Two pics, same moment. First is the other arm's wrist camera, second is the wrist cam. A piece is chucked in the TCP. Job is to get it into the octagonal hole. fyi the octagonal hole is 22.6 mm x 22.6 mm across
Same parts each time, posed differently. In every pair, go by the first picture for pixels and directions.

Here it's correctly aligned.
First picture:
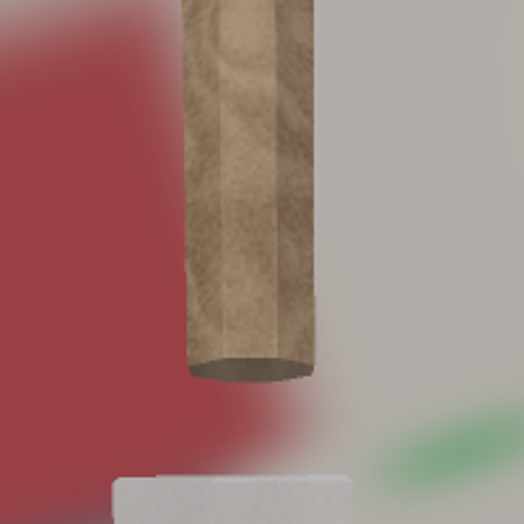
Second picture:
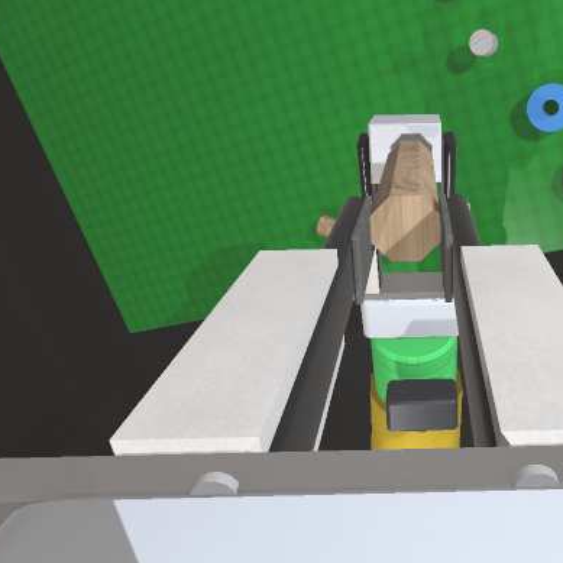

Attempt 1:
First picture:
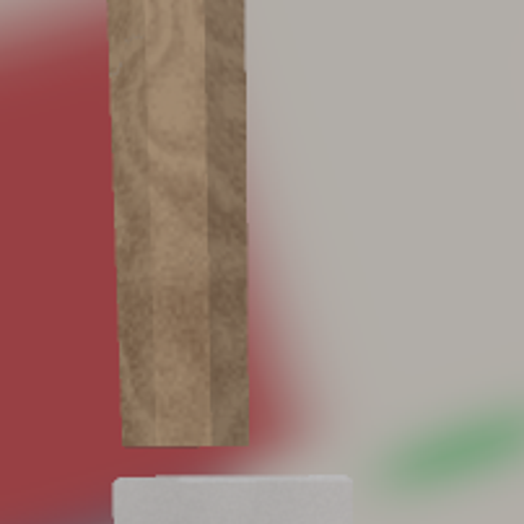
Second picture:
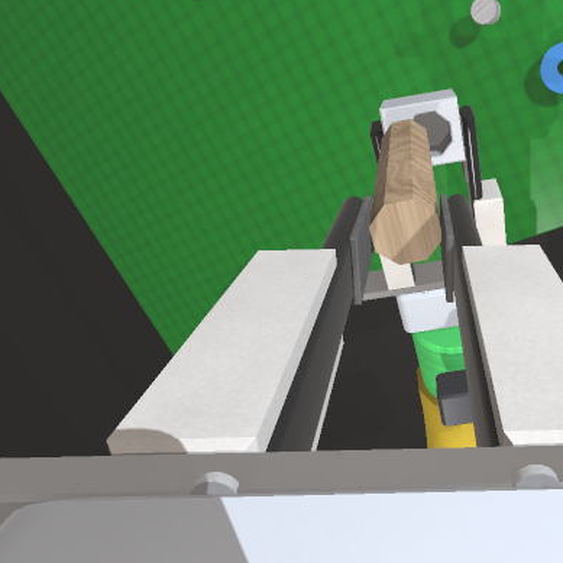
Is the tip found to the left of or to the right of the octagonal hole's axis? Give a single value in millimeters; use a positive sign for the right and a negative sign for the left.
-12
